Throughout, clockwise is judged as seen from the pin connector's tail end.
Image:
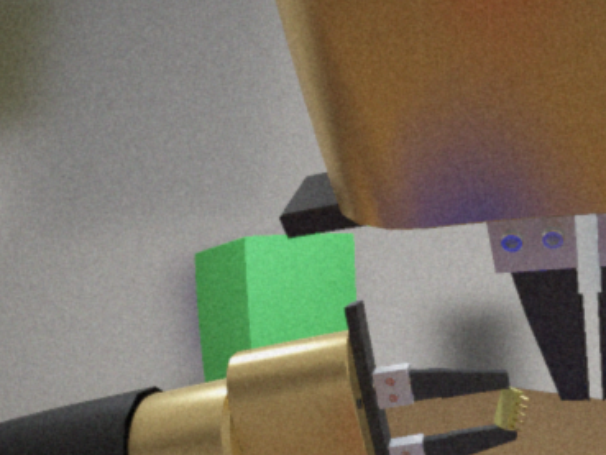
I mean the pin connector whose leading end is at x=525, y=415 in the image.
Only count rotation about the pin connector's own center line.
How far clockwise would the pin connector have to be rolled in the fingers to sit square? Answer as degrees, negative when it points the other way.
+24
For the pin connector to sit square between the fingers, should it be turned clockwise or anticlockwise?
clockwise
